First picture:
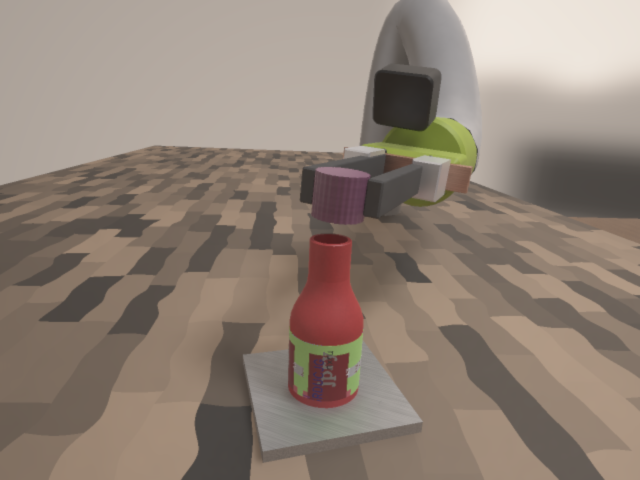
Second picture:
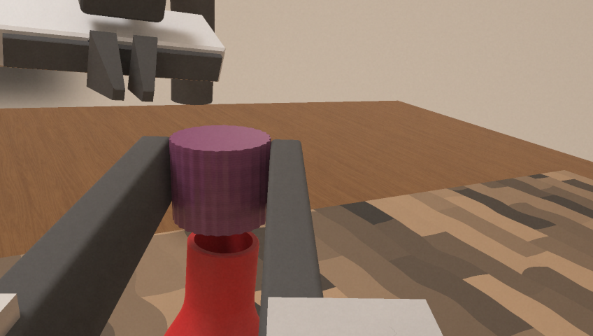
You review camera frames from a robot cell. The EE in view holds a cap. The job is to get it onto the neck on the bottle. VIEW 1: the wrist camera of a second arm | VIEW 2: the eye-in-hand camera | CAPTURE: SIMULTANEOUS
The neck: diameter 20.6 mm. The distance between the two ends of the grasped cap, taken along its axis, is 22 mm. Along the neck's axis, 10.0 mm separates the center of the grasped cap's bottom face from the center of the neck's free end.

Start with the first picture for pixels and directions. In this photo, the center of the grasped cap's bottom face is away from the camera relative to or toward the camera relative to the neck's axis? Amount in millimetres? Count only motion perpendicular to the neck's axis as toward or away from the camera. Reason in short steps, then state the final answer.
The first picture: leading end at [337, 216], neck at [330, 238]
The second picture: leading end at [221, 215], neck at [223, 239]
Let g be the gap along the axis, d the offset away from the first picture's camera, and s the offset to the right in the first picture
s ≈ 2.7 mm
In the first picture it looks 11.0 mm out along the axis: 0.96 g + 0.28 d = 11.0
In the second picture it looks 6.5 mm out along the axis: 0.89 g - 0.43 d - 0.15 s = 6.5
Solving: g = 10.1 mm, d = 4.8 mm
Answer: Away, 4.8 mm
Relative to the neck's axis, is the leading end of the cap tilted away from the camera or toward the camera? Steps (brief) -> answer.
If it were straight, the cap would be seen about 77° from end-on
It's seen about 75° from end-on
Its upper end leans 77 - 75 = 2° toward the camera, so its leading end points away from the camera
Answer: Away
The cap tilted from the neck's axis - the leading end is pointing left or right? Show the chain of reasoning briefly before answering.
Leading end at [337, 216]
20 mm back along its center line: [342, 176]
If it were straight, that would be at [339, 175]
The difference has a component of 2.6 px right
At about 2.11 px/mm, that's 2.6 / 2.11 = 1.2 mm
Its upper end leans asin(1.2 / 20) = 3° that way, so its leading end points left
Answer: Left
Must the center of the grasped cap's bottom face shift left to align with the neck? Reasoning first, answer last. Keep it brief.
Leading end at [337, 216], neck at [330, 238]
Gap along the axis ≈ 10.0 mm
Pushed straight on, it lands at [336, 236]
Its miss has a component of 5.5 px right
Scale that way ≈ 2.04 px/mm
Offset = 5.5 / 2.04 = 2.7 mm
Answer: Yes
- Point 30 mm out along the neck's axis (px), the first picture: [334, 177]
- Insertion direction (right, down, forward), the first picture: [-0.04, 0.96, 0.29]
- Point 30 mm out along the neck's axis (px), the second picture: [230, 139]
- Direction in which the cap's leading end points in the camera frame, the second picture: [-0.04, 0.95, 0.32]
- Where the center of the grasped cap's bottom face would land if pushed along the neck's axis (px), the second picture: [219, 248]
